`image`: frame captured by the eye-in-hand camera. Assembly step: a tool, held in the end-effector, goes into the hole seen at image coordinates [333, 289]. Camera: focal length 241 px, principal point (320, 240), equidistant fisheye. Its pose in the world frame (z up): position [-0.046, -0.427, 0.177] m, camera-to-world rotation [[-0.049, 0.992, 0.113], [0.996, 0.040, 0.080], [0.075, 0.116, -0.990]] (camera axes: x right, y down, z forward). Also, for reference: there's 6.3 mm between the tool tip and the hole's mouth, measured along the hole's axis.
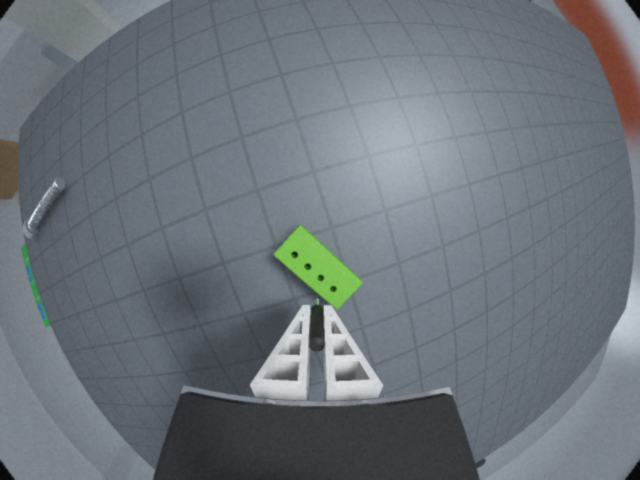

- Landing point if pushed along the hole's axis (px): (316, 295)
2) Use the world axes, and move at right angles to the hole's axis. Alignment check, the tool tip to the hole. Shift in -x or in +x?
-x
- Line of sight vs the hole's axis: 20°
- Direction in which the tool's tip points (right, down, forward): [-0.01, -0.13, 0.99]
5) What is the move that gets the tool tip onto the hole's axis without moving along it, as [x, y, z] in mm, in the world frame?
[-4.6, 11.5, 0.0]
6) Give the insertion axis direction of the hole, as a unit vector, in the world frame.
[0.00, 0.00, -1.00]
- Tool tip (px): (317, 298)
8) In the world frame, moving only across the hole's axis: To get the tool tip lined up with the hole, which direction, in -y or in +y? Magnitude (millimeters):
+y, 11 mm
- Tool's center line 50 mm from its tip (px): (316, 336)
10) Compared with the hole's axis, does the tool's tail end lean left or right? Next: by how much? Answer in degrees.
Left, 4°
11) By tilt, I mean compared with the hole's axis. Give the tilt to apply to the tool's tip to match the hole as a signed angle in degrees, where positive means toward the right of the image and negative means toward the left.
-4°
